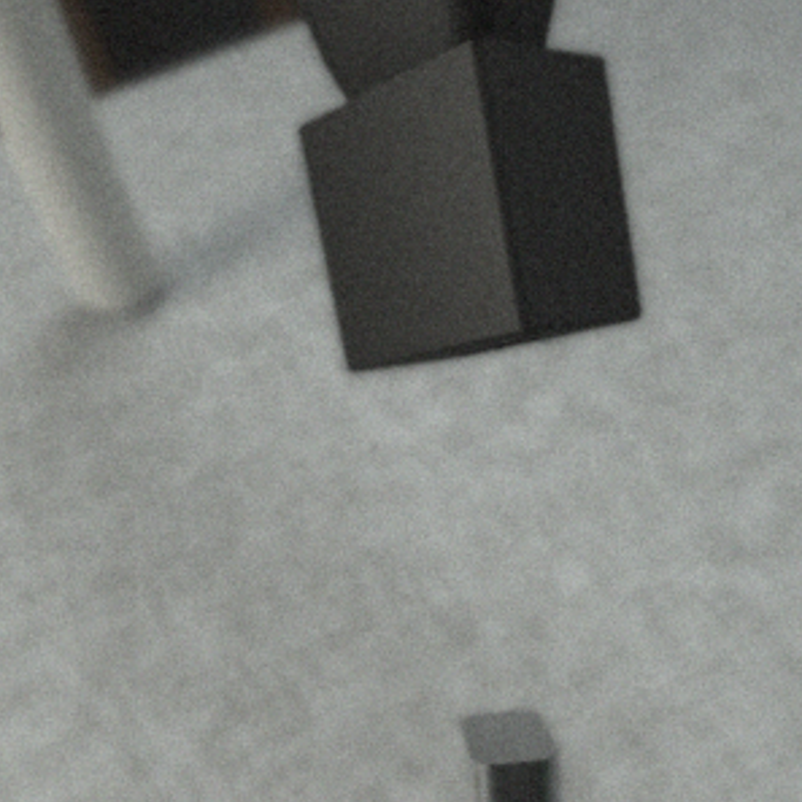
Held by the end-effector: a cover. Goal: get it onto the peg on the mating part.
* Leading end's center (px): (492, 348)
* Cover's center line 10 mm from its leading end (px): (456, 145)
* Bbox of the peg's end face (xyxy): [456, 707, 565, 767]
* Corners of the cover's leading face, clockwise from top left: (342, 376), (528, 335), (649, 319), (465, 358)
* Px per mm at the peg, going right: 18.4
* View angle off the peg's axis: 72°
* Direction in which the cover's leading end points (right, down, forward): [0.17, 0.96, 0.21]
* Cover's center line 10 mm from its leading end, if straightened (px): (479, 141)
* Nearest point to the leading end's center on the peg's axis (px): (483, 348)
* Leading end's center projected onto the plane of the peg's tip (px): (515, 724)
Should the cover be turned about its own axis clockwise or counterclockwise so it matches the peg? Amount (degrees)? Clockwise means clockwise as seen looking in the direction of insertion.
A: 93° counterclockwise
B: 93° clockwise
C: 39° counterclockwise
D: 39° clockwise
D
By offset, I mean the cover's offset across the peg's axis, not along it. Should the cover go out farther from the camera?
No
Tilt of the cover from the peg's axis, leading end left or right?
Right
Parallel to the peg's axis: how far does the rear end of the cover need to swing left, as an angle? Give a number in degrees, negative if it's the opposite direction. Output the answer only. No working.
-7
